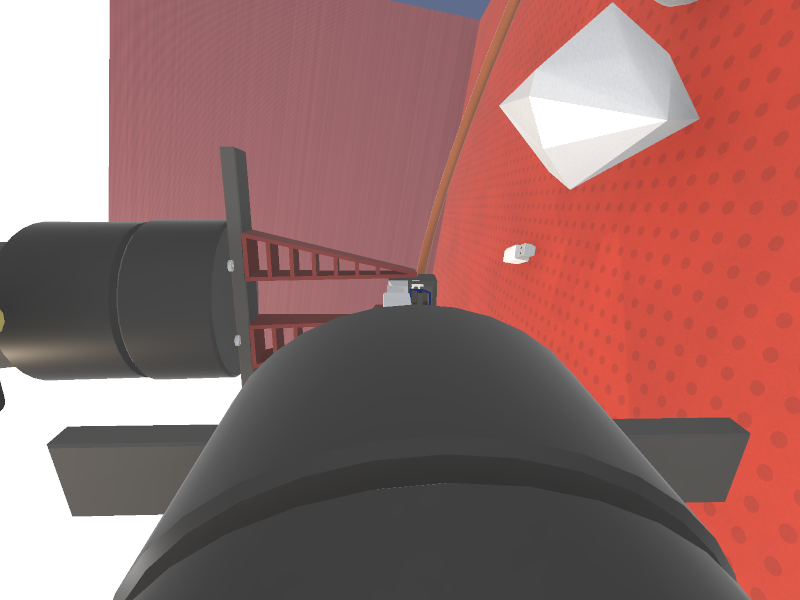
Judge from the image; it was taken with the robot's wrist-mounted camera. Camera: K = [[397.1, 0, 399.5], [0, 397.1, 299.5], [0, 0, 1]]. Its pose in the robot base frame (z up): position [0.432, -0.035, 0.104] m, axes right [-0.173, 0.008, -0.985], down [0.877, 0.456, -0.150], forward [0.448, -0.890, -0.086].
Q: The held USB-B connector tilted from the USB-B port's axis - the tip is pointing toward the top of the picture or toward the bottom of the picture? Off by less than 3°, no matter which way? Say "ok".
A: Up

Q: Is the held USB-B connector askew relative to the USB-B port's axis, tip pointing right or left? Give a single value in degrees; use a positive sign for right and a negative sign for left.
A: -3

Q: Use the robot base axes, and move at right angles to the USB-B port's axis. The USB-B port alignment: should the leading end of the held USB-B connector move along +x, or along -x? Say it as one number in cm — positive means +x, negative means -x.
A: +0.16

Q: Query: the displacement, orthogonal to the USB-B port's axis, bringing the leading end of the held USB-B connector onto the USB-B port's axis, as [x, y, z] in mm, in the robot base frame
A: [1.6, 1.0, -11.5]

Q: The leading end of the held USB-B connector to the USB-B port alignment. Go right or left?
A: Right

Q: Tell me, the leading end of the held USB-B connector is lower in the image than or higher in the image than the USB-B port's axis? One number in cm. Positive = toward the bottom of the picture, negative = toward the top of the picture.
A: -0.37

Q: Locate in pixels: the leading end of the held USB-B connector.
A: [395, 294]

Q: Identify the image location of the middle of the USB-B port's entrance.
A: [420, 300]

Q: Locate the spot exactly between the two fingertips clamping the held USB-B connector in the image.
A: [396, 315]

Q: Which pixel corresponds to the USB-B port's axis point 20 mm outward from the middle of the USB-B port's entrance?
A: [422, 312]

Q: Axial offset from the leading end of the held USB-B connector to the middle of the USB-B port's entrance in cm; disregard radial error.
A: Hard to tell when looking along the axis: about 0.00 to 0.60 cm. A look from the side would help.

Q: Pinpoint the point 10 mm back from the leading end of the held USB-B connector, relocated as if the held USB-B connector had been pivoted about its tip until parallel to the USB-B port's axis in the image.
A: [394, 299]

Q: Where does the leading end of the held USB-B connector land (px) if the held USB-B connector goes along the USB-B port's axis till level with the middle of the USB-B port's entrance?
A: [395, 292]
